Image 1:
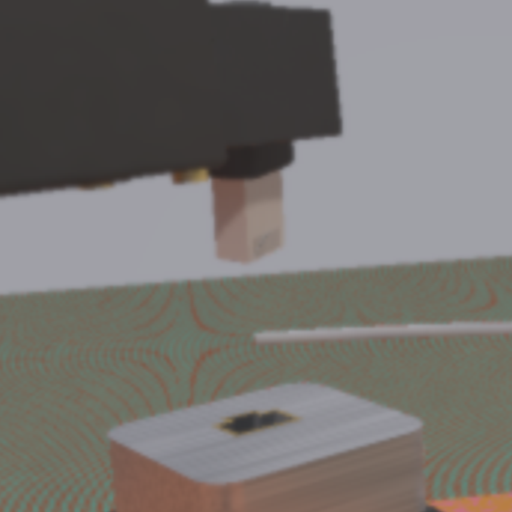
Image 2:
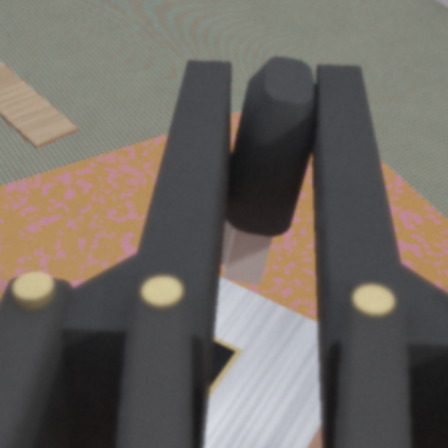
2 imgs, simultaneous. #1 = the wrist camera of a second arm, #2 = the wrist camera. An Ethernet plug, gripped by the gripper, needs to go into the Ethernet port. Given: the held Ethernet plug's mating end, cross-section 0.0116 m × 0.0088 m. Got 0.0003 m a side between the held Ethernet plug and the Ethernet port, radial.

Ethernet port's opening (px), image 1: [257, 422]
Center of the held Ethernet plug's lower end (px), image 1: [251, 253]
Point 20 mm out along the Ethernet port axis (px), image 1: [248, 317]
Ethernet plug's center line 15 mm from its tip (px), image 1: [246, 168]
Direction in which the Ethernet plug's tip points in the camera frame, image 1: [-0.01, 0.92, 0.39]
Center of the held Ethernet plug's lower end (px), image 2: [243, 257]
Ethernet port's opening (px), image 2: [206, 363]
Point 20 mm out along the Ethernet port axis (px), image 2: [214, 290]
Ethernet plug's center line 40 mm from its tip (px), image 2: [286, 89]
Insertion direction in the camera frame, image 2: [-0.09, 0.88, 0.47]
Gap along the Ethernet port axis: 33 mm
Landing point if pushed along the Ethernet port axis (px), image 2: [227, 382]
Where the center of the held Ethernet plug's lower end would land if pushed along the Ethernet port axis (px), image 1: [266, 431]

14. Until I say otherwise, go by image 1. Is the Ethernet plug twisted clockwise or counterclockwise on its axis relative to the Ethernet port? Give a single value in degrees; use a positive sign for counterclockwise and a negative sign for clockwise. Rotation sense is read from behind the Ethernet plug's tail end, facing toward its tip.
26

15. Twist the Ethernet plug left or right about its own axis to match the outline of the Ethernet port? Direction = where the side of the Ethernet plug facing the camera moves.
Left

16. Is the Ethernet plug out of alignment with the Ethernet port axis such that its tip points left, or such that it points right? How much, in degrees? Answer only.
Left, 2 deg

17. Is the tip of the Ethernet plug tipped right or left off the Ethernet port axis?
Left

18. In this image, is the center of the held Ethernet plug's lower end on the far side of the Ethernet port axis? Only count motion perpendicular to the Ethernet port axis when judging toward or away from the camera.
No

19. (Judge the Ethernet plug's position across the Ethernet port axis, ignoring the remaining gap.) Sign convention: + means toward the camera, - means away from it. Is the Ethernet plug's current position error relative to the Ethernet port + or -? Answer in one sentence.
The error is +.

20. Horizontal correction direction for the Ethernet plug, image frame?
left

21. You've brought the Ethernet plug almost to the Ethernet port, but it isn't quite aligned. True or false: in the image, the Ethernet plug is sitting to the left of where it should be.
False

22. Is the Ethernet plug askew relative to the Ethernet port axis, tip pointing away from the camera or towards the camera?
Away

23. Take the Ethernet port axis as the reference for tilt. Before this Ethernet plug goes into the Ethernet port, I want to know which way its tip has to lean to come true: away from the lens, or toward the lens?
Toward the lens

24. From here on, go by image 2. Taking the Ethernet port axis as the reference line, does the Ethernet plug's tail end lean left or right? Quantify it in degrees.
Right, 5 deg

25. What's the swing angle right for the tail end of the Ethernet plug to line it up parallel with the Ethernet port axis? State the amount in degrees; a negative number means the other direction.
-5
